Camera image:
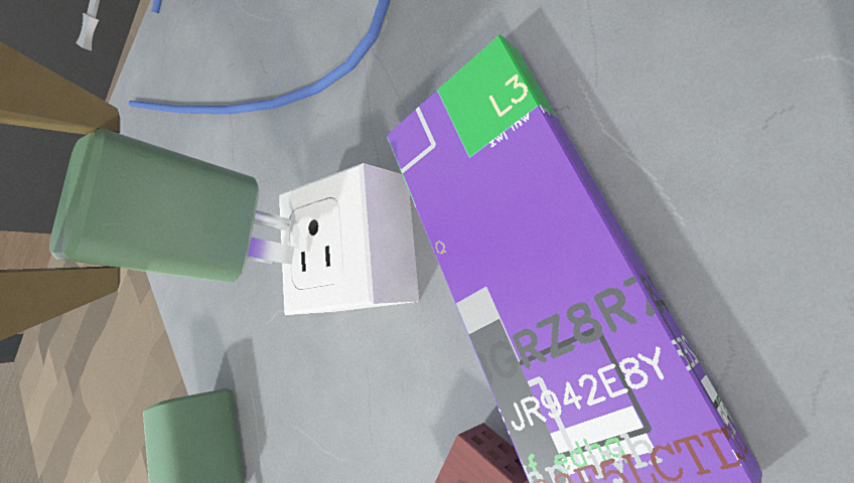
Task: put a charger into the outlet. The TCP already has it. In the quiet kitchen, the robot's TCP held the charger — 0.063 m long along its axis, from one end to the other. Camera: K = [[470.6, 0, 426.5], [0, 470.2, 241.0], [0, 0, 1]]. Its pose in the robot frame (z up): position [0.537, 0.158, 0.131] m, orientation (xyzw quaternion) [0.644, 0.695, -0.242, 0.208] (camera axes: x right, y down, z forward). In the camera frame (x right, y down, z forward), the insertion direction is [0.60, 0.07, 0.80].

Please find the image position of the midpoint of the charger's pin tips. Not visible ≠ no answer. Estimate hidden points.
[285, 241]
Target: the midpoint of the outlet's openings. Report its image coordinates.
[314, 244]
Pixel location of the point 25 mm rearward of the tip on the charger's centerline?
[216, 225]
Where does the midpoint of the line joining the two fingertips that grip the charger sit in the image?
[114, 200]
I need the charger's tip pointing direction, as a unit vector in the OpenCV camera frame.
[0.65, 0.20, 0.74]
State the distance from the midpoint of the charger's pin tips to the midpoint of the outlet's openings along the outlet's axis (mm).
3 mm
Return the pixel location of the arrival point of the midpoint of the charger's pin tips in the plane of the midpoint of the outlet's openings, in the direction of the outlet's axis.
[293, 241]
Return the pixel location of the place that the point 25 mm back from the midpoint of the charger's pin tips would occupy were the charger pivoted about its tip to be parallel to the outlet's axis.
[218, 235]
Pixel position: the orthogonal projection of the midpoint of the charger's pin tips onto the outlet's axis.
[306, 243]
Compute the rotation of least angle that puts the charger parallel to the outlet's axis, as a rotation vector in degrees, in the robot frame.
[-5, 7, 0]
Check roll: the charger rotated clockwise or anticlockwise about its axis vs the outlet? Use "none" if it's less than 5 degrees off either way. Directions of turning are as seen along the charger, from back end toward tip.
clockwise
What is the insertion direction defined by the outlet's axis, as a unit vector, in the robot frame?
[0.00, 0.00, -1.00]
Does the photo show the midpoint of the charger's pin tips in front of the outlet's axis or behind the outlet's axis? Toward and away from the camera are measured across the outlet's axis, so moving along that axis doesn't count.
behind
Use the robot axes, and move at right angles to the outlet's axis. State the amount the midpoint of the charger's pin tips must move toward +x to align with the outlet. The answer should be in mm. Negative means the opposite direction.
0
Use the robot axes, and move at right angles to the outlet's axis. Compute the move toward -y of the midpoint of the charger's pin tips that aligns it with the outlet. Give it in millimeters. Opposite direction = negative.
-12
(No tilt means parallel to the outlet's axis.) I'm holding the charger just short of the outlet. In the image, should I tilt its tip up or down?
Up
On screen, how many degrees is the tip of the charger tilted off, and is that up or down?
7°, down
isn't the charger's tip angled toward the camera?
yes
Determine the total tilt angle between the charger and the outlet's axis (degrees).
8 degrees
